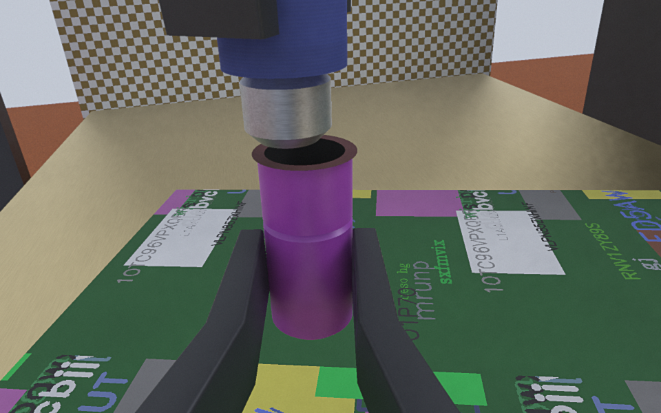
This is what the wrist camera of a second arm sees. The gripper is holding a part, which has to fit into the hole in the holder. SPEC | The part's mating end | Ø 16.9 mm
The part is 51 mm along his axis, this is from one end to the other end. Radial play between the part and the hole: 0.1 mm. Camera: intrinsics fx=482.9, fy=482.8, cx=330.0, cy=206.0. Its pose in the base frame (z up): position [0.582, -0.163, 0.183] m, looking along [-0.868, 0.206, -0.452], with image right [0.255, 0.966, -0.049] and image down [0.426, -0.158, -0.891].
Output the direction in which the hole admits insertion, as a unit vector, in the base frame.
[0.00, -0.03, -1.00]

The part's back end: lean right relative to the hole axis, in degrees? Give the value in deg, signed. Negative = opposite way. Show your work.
Tip at [289, 138]
20 mm back along its center line: [282, 31]
If it were straight, that would be at [282, 31]
The difference has a component of 0.0 px left
At about 5.62 px/mm, that's 0.0 / 5.62 = 0.0 mm
Its back end leans asin(0.0 / 20) = 0° that way
=> 0

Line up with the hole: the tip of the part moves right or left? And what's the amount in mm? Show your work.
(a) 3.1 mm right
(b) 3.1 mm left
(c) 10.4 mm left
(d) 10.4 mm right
Tip at [289, 138], hole at [304, 150]
Gap along the axis ≈ 4.8 mm
Pushed straight in, it lands at [290, 161]
Its miss has a component of 14.8 px left
Scale that way ≈ 4.85 px/mm
Offset = 14.8 / 4.85 = 3.1 mm
=> a

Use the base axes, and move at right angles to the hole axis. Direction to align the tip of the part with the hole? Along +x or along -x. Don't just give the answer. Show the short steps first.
Move right ≈ 3.0 mm, along [0.18, 0.98, -0.03]
Move to the far side ≈ 5.7 mm, along [-0.98, 0.18, -0.01]
x: 3.0 × 0.18 + 5.7 × -0.98 = -5.0 mm
=> -x

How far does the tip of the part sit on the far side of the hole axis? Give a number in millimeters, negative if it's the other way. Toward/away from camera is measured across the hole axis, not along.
-5.7
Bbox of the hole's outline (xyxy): [264, 137, 345, 165]
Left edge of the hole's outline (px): [264, 152]
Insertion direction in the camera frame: [0.02, 0.89, 0.45]
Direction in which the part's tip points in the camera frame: [0.02, 0.89, 0.45]
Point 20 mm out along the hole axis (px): [300, 53]
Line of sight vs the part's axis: 72 deg
